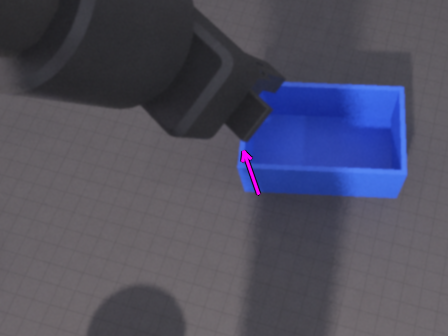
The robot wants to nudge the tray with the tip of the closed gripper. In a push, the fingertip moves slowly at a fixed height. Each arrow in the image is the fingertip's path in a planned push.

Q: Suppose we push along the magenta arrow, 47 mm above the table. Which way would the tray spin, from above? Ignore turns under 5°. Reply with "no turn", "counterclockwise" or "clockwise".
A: clockwise
